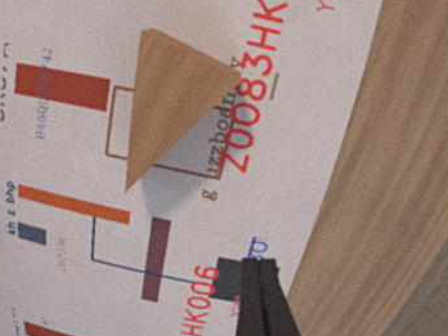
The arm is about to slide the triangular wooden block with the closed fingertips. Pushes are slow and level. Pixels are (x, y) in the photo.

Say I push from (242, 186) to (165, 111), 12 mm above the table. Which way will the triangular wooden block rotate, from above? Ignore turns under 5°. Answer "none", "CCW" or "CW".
CW
